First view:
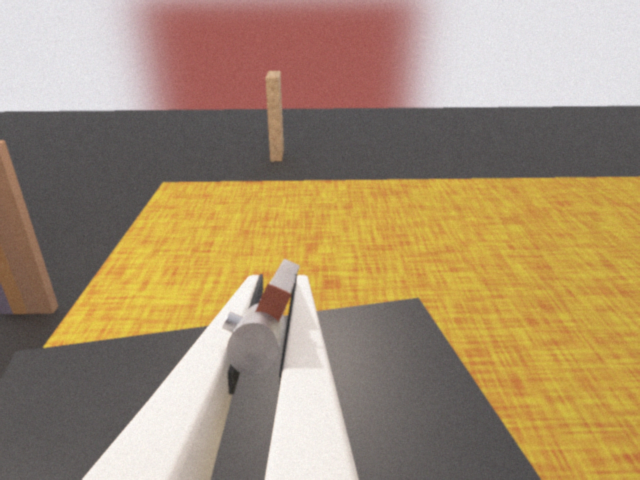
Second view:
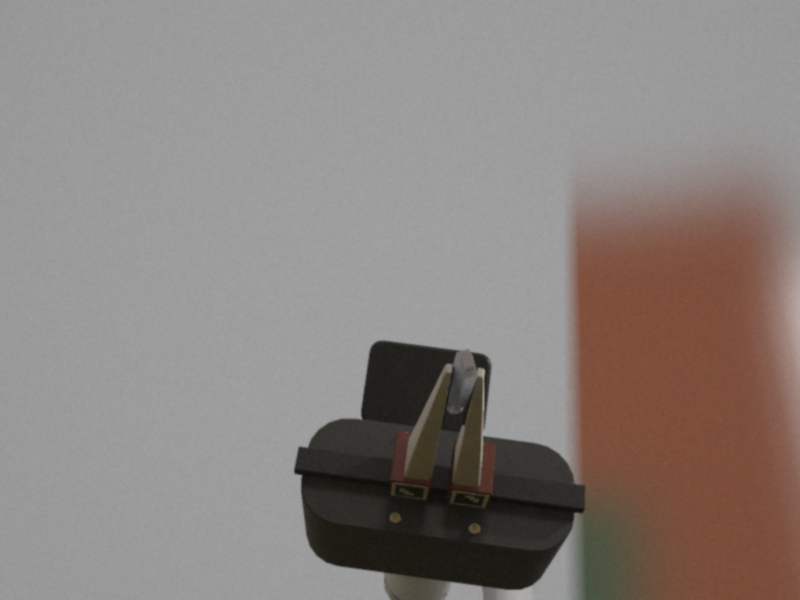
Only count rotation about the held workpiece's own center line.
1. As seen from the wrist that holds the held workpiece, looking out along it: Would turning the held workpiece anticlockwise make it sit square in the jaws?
yes
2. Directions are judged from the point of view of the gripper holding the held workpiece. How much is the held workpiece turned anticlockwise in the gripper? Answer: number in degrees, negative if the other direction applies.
-24
